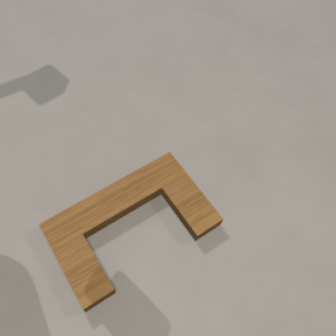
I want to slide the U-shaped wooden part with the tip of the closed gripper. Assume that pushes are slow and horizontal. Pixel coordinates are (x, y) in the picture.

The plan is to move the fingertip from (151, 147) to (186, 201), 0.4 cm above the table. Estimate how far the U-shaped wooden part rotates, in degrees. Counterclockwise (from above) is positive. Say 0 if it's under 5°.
-29
